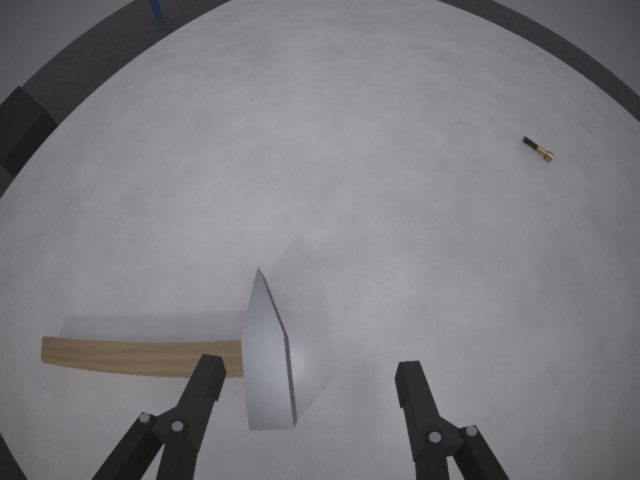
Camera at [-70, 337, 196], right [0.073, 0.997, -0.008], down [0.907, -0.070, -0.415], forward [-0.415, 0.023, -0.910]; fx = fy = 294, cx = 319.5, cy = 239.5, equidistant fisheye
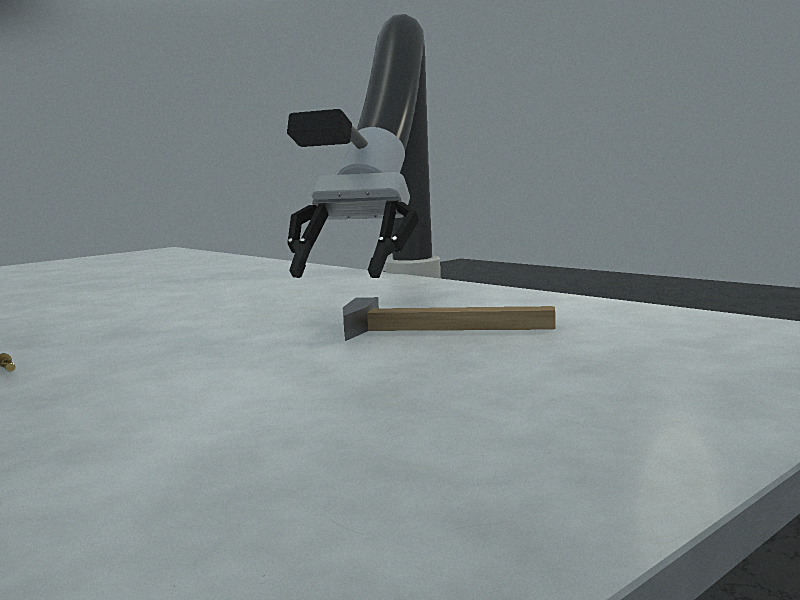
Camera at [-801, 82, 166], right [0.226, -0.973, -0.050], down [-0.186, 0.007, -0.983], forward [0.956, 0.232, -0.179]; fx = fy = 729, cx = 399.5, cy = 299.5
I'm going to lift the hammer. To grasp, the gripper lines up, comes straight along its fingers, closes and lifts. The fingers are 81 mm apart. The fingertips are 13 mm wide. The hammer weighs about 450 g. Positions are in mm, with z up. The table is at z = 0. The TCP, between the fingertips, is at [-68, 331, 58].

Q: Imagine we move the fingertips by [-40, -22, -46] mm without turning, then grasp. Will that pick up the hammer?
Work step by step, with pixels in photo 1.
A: Open fingertips: [214, 305] and [336, 310]
Their height above the table: 12 mm
Way in: clear.
The fingers overlap it by 28 mm from their tips.
Width at the pads: 24 mm
Once gripped, the pads press on it about 10° from head-on.
Weight: about 450 g
Center of mass: [249, 363]
The pads can hold that.
Answer: Yes.
